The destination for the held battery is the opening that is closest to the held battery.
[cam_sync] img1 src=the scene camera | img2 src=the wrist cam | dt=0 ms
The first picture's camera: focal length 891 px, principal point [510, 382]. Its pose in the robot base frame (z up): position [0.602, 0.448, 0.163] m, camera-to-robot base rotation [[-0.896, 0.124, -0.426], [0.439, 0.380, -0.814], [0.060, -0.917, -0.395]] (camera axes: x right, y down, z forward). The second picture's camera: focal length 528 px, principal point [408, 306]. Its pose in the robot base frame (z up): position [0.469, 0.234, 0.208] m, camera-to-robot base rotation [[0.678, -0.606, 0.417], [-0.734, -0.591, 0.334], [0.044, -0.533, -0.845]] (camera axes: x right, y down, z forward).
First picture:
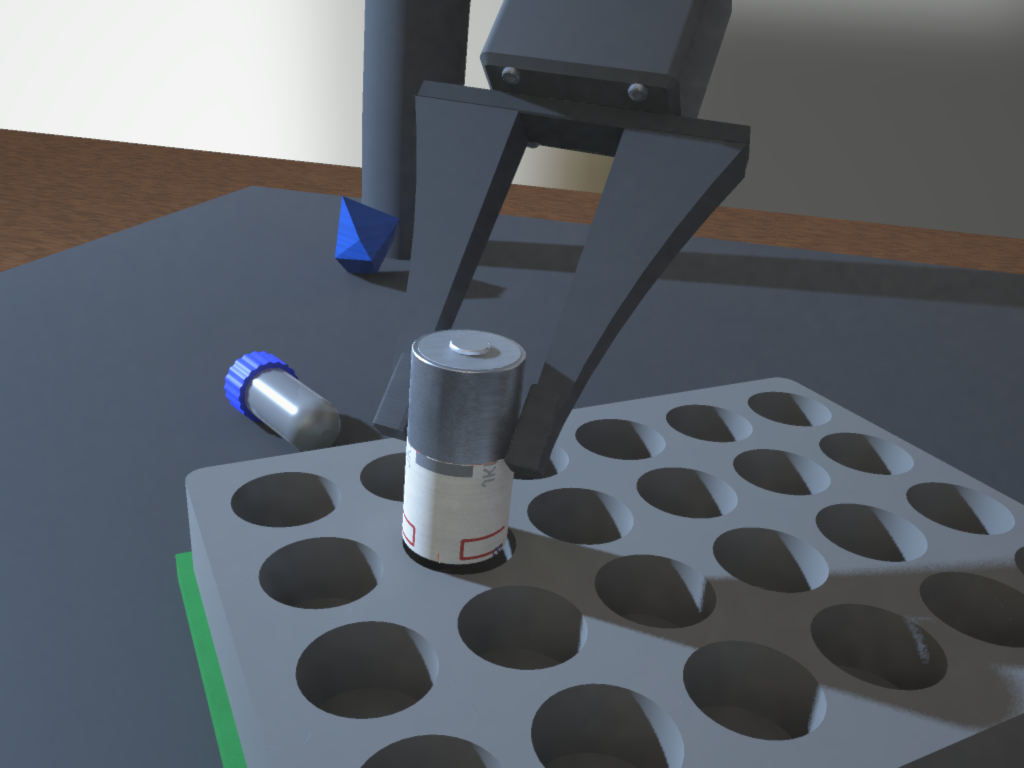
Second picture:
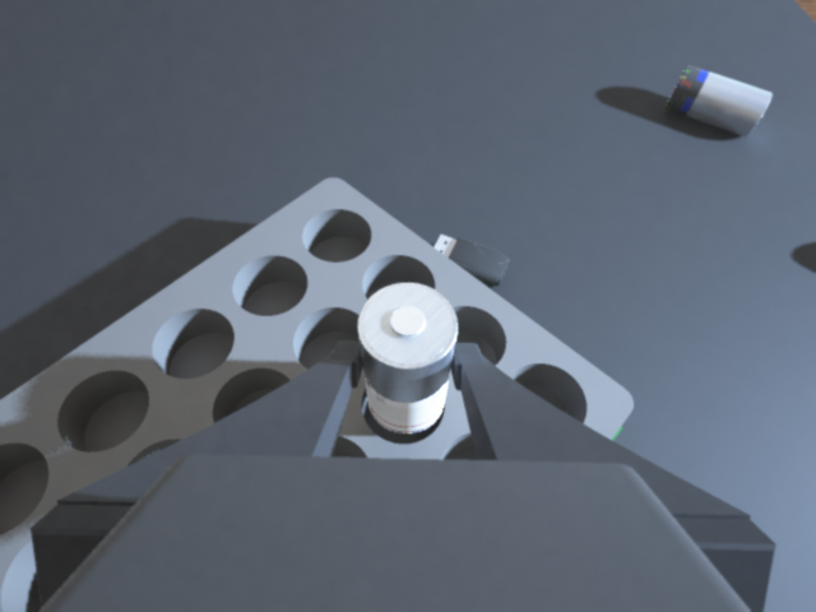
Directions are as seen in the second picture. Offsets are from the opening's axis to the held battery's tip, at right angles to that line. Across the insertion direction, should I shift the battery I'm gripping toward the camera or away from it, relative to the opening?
I should shift it toward the camera.
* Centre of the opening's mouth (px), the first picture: [459, 540]
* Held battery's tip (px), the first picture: [454, 534]
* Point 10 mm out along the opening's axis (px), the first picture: [461, 506]
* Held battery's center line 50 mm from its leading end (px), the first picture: [469, 348]
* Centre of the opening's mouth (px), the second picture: [403, 403]
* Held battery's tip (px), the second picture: [406, 396]
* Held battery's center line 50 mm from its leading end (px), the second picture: [407, 323]
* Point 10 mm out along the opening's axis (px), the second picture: [404, 391]
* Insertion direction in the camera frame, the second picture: [-0.04, 0.53, 0.85]
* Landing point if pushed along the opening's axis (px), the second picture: [405, 399]
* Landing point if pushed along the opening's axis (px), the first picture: [454, 542]

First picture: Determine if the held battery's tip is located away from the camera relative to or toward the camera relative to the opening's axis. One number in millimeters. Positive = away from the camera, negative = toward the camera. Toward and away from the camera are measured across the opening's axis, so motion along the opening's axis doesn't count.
-0.9

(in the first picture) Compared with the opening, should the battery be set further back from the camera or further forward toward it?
Further back
